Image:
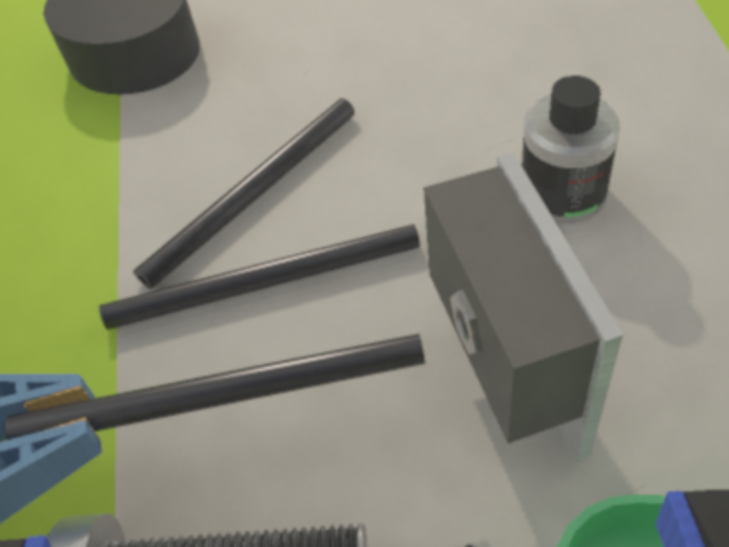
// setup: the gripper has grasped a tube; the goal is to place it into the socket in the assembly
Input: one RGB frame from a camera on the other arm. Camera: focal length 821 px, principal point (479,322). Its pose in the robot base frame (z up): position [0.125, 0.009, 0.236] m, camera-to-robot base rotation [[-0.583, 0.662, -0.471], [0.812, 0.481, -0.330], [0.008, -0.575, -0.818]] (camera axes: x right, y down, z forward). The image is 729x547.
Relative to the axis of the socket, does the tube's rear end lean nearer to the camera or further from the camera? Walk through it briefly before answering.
If it were straight, the tube would be seen about 82° from end-on
It's seen about 86° from end-on
Its rear end leans 86 - 82 = 4° further from the camera, so its tip points nearer to the camera
Answer: Further
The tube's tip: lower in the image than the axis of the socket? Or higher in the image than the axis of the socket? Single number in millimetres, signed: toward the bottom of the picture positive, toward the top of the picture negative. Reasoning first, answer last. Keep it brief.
Tip at (422,348), socket at (462,324)
Gap along the axis ≈ 11.6 mm
Pushed straight in, it lands at (459,336)
Its miss has a component of 10.6 px toward the bottom of the picture
Scale that way ≈ 3.48 px/mm
Offset = 10.6 / 3.48 = 3.0 mm
Answer: 3.0
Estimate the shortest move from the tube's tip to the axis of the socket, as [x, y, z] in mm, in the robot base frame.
[1.3, 2.0, 9.3]
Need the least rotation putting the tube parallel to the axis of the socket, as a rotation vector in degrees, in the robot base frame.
[0, 0, 8]
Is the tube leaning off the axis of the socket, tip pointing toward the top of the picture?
No
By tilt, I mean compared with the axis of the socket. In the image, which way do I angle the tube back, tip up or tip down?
Tip up
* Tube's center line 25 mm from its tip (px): (336,366)
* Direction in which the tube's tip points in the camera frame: [0.97, -0.19, 0.15]
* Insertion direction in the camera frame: [0.93, -0.30, 0.22]
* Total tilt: 8°
